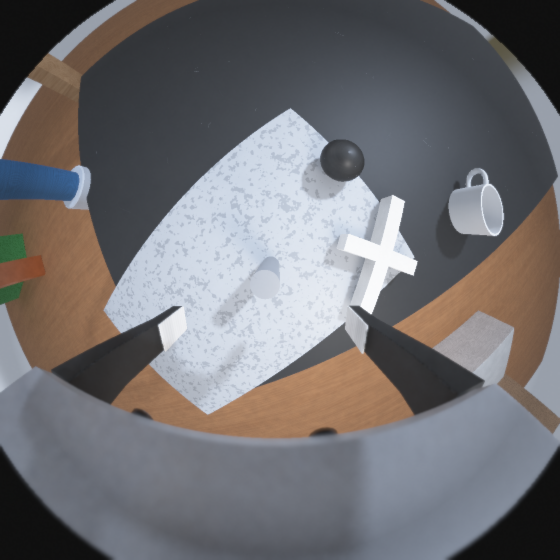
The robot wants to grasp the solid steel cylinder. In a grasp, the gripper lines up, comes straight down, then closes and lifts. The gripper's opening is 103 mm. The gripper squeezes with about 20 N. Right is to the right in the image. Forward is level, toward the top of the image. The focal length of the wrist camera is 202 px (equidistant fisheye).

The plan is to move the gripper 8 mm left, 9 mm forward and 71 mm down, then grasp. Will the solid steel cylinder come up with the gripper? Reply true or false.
true

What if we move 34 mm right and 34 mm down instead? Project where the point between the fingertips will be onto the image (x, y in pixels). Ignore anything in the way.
(310, 302)

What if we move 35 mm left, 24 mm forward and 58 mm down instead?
(228, 267)

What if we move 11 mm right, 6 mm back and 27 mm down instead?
(281, 313)
